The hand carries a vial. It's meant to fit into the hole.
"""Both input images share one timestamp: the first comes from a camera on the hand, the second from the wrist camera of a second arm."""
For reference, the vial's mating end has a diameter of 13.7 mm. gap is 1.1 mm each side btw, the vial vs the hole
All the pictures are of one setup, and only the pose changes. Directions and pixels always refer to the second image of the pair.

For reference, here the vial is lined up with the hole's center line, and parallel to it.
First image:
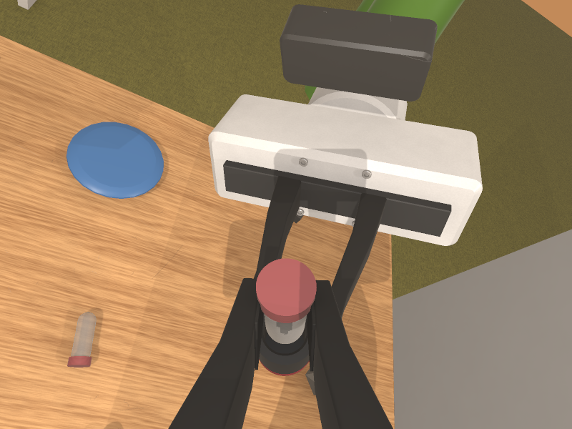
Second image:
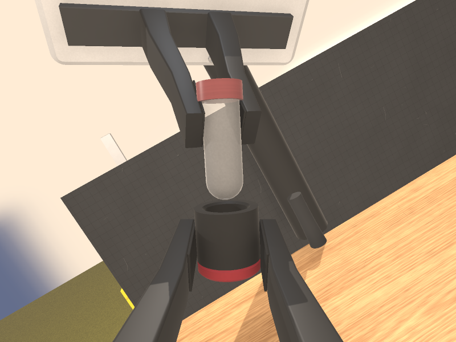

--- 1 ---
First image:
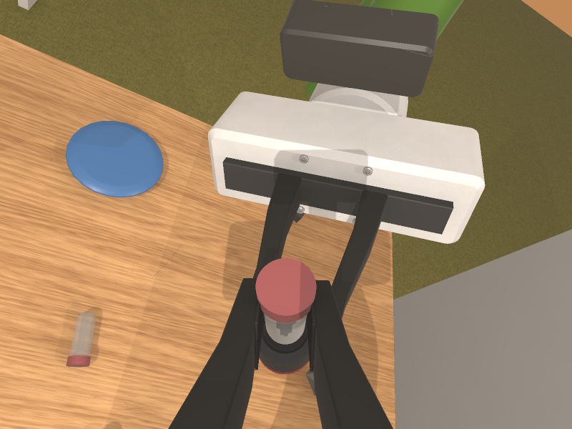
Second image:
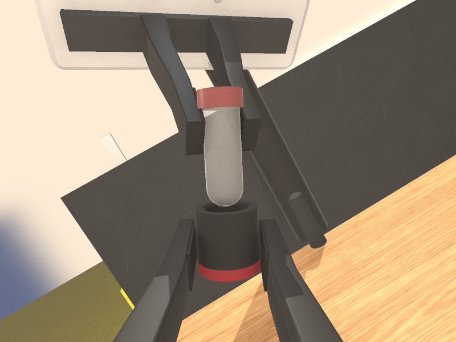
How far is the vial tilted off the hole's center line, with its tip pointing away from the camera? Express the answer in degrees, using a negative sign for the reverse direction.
0

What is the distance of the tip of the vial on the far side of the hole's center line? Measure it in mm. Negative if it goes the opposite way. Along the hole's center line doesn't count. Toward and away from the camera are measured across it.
0
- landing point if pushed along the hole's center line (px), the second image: (225, 206)

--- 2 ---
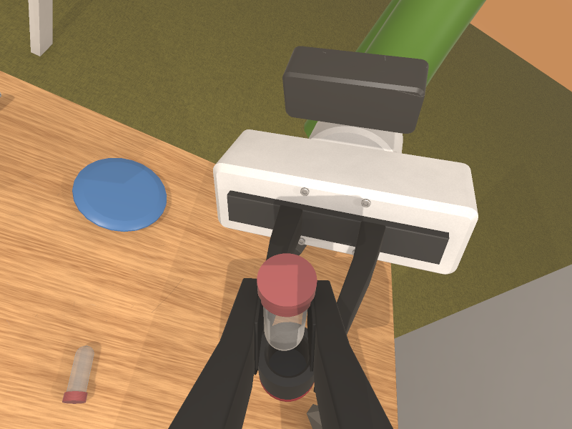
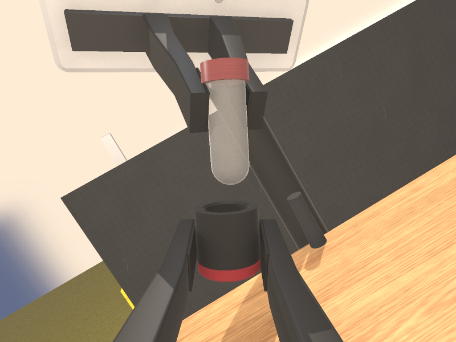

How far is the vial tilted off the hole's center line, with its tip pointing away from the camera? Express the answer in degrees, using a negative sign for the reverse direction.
1

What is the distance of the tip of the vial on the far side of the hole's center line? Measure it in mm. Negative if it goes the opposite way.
-2
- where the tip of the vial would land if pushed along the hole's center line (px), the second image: (232, 207)

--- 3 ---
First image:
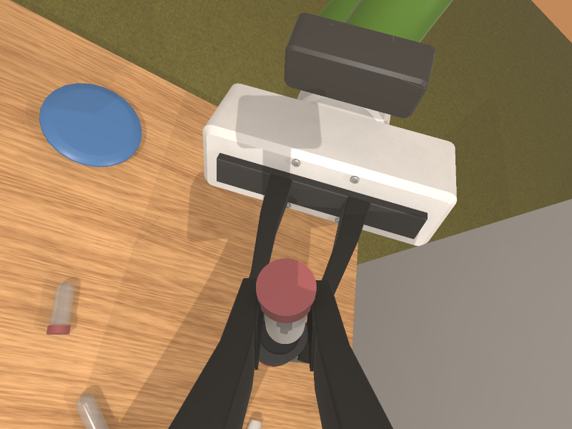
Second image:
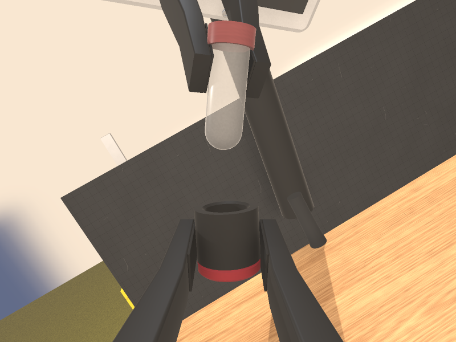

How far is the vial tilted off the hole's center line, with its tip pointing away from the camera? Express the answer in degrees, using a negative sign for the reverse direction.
5

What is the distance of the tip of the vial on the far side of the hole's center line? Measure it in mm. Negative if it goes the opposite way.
2
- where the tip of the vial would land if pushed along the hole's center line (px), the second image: (225, 205)

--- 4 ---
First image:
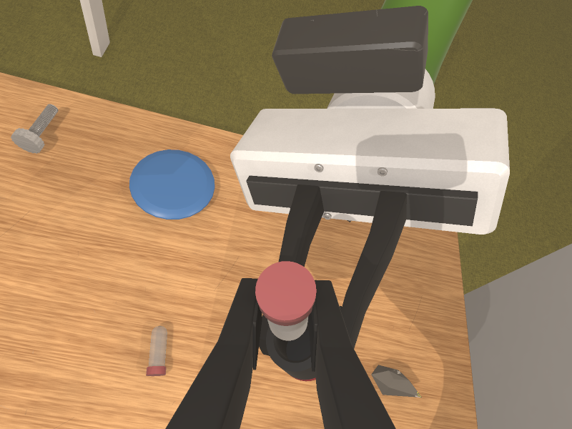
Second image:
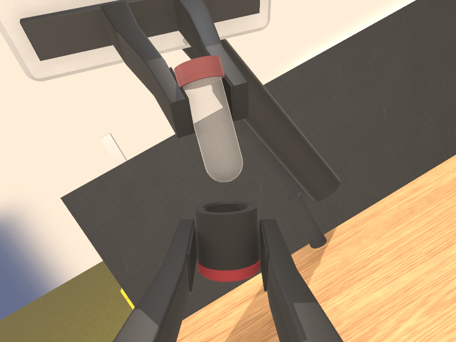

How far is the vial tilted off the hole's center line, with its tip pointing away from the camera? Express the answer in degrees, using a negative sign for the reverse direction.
0

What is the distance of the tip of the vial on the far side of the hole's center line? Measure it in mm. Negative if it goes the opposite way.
-2
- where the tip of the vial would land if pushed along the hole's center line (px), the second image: (230, 207)
